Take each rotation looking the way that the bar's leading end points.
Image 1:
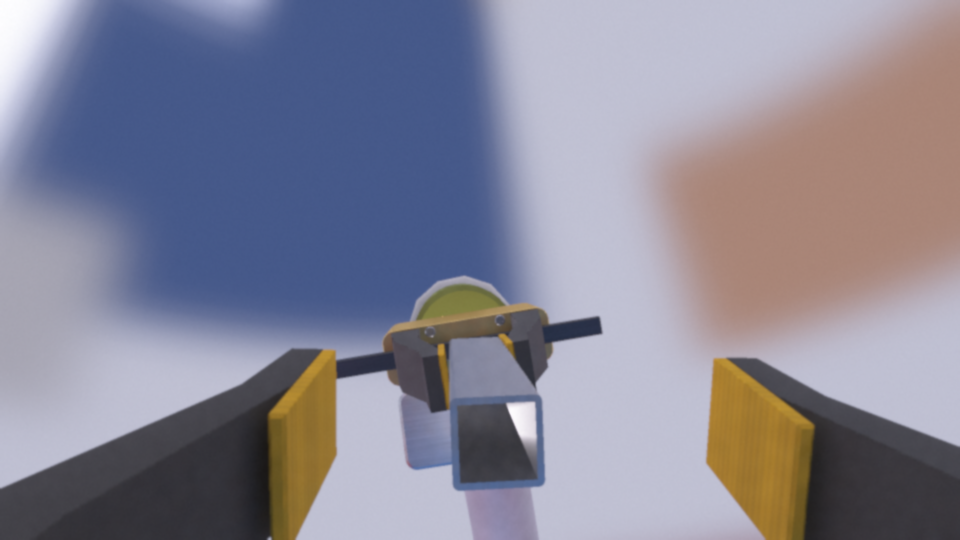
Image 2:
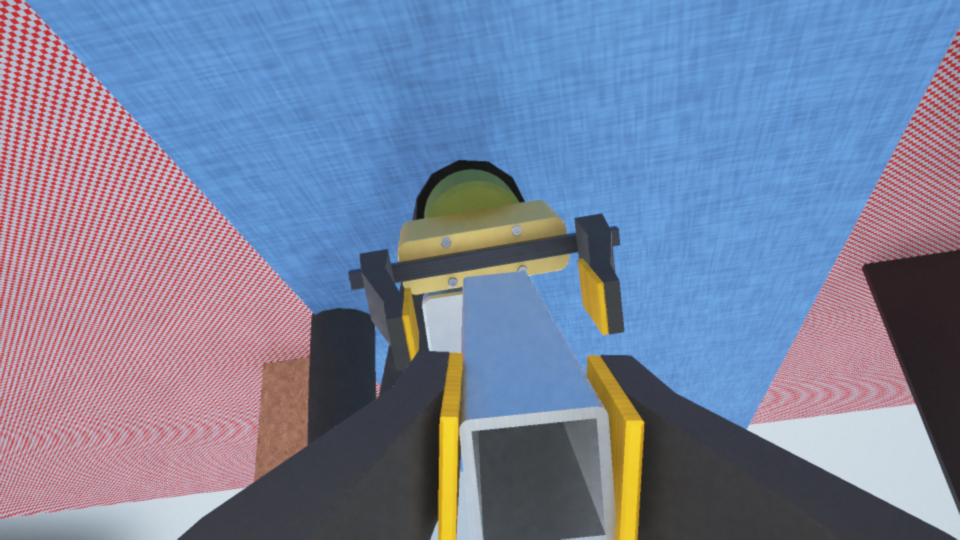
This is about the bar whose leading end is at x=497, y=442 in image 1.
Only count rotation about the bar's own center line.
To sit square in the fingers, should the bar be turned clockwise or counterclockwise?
clockwise
